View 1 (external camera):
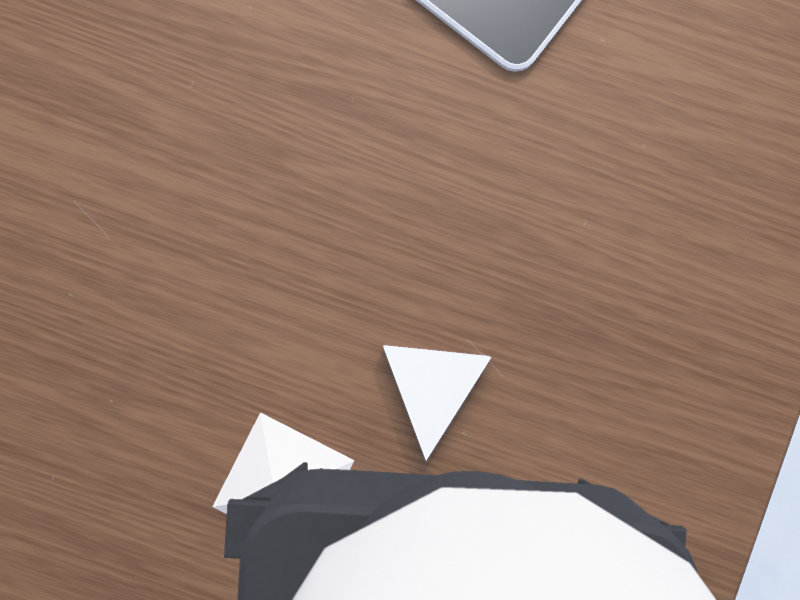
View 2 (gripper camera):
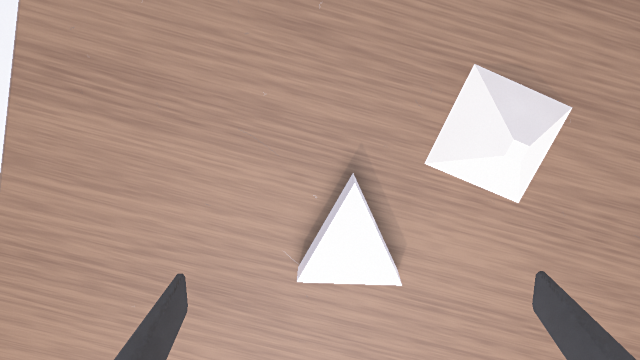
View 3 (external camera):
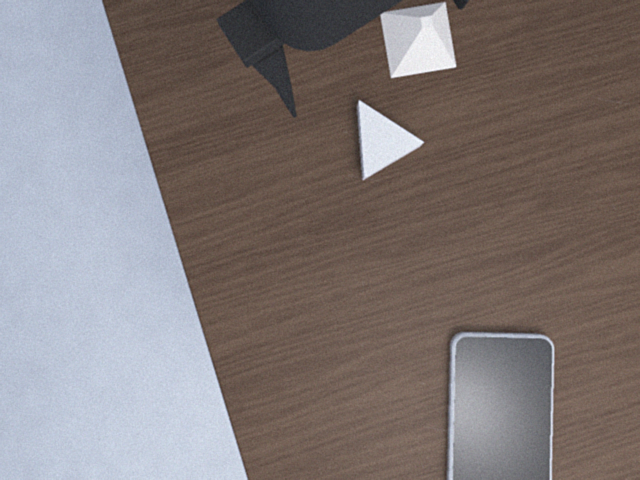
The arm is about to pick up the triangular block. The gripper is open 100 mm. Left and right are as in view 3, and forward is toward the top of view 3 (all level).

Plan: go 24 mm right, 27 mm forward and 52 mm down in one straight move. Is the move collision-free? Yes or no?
Yes
